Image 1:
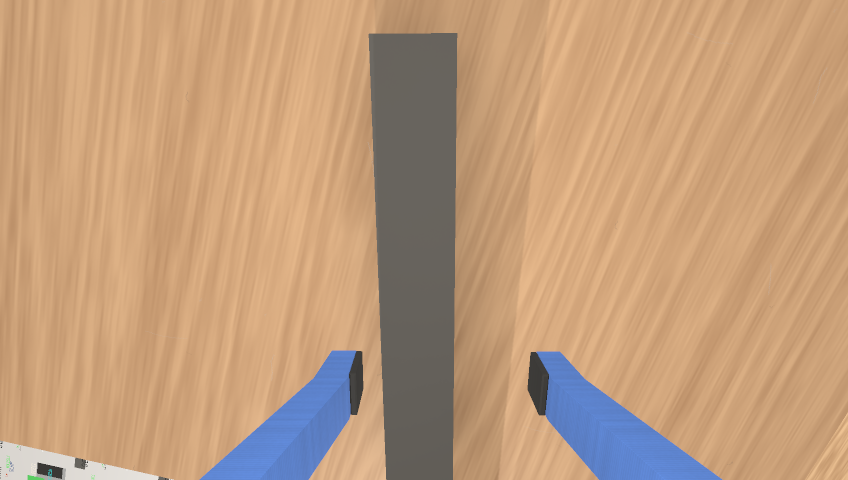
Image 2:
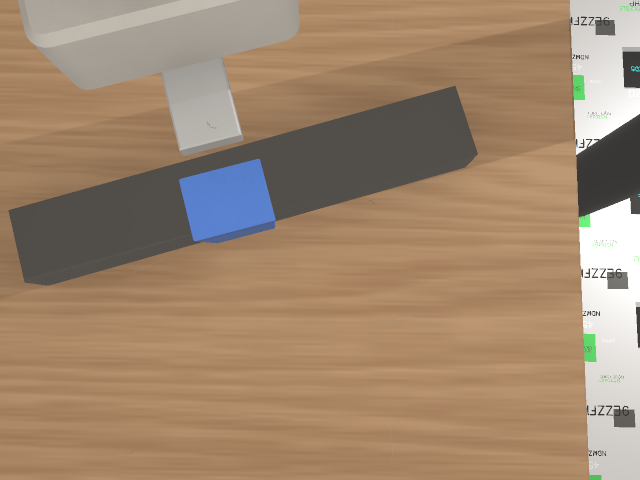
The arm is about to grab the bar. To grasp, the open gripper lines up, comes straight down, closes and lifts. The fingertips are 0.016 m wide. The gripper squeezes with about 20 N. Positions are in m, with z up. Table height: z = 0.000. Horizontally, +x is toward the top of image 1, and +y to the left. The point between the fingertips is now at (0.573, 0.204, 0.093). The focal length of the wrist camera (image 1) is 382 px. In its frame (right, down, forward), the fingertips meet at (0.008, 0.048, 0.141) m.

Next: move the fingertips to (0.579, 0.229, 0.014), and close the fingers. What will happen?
A finger hits the bar on the way in.

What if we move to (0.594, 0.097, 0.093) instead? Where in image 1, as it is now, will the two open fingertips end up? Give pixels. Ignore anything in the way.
(661, 316) and (830, 317)

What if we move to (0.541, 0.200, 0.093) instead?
(378, 442) and (535, 443)

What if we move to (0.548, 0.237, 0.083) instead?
(288, 412) and (438, 413)

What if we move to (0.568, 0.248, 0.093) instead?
(246, 383) and (411, 384)
